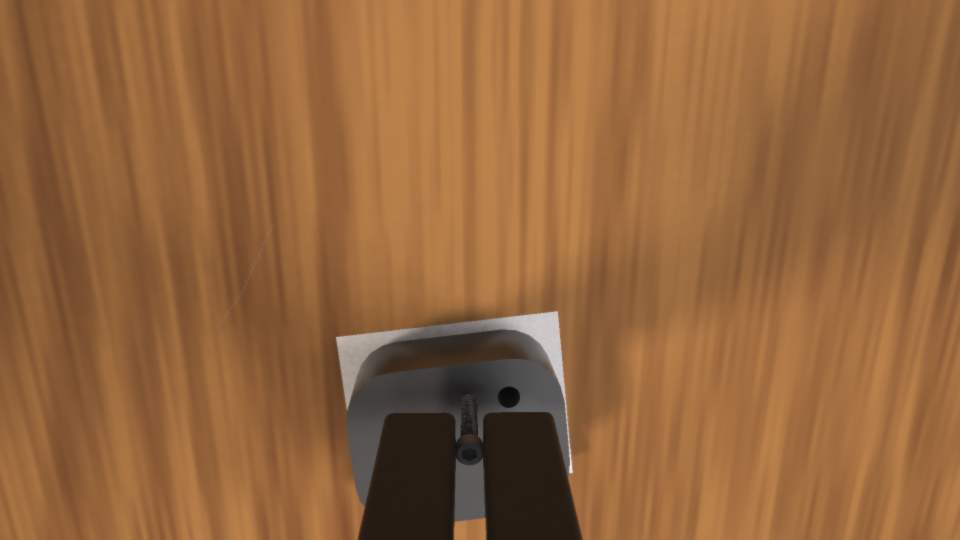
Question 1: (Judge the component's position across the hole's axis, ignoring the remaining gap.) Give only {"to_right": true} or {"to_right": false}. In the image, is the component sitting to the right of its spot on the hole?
{"to_right": false}
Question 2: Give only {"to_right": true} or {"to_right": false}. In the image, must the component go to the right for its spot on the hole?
{"to_right": true}
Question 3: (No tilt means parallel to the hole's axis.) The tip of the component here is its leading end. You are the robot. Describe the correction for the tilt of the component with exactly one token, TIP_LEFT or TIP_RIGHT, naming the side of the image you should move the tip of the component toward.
TIP_LEFT
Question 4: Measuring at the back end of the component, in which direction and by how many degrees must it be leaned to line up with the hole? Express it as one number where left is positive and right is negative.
-3°
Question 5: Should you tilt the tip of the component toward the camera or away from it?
away
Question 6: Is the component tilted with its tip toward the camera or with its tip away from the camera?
It's tilted 8° with its tip toward the camera.
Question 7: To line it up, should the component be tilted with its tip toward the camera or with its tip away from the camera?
Tilt it 8° with its tip away from the camera.
